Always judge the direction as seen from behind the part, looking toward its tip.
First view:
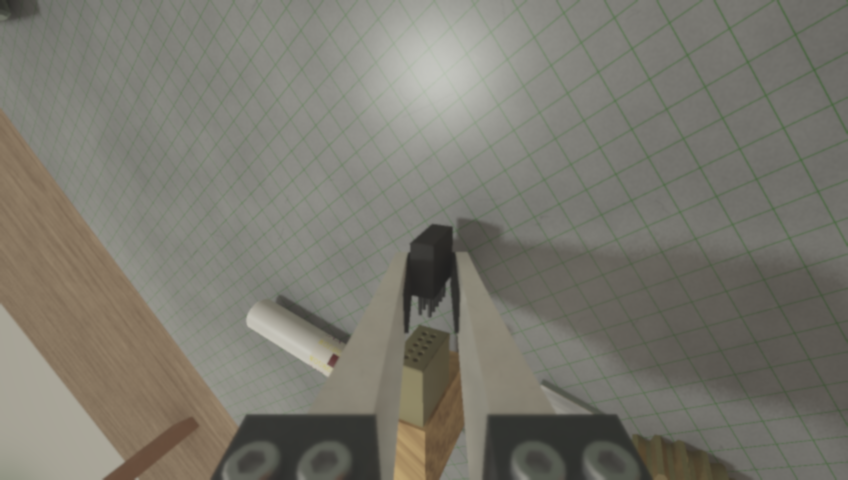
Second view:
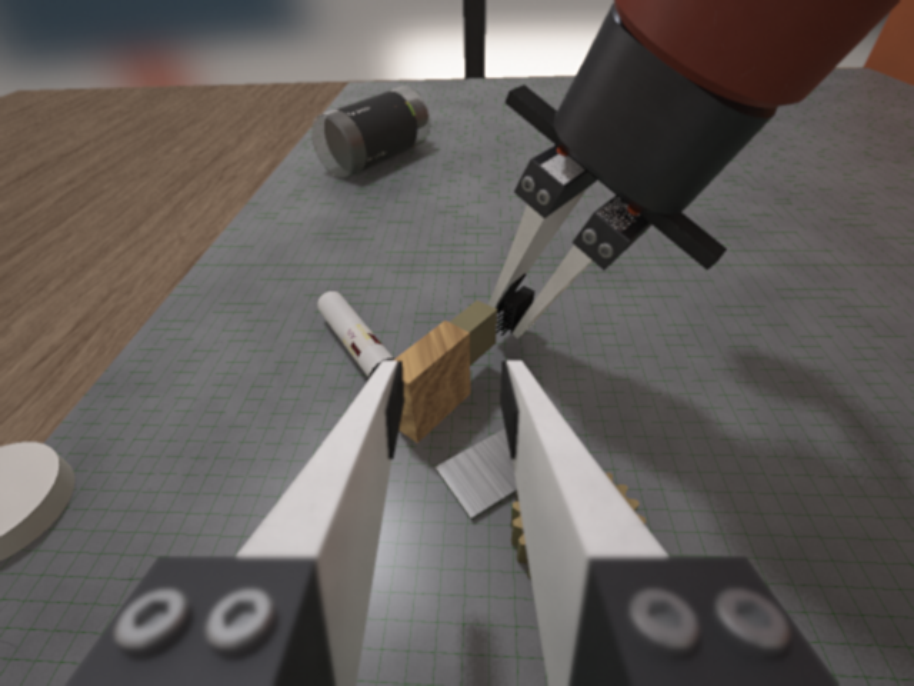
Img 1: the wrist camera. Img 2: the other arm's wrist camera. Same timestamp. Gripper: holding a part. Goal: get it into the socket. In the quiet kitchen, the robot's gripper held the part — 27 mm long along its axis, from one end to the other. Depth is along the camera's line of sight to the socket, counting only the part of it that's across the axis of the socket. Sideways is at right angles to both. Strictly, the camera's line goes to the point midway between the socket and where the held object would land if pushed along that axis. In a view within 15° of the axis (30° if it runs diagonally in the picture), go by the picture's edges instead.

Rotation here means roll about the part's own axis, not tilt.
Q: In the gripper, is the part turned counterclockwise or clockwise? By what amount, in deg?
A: Clockwise, 22°
